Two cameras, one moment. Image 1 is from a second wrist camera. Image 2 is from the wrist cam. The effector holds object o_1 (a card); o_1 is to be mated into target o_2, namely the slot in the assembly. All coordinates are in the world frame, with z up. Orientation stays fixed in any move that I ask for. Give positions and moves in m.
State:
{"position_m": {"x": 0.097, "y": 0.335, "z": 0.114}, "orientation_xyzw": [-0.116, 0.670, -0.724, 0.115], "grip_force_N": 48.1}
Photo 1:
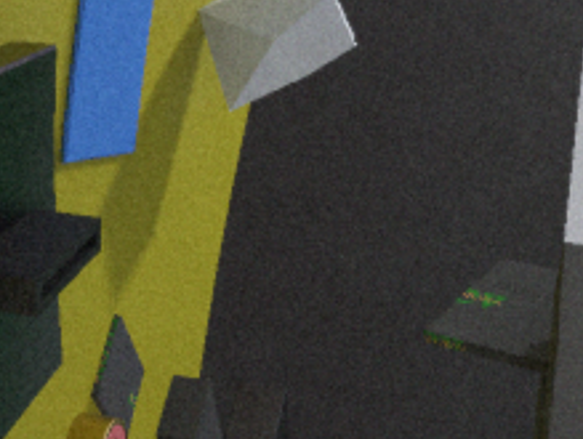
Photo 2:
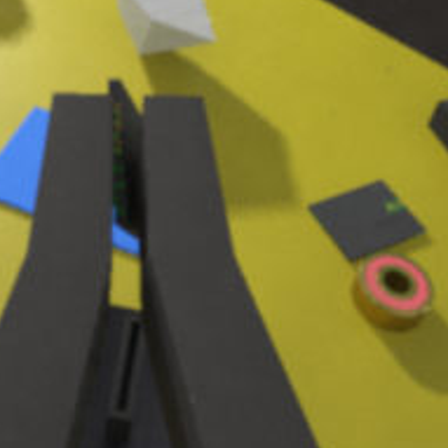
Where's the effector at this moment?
{"x": 0.097, "y": 0.335, "z": 0.114}
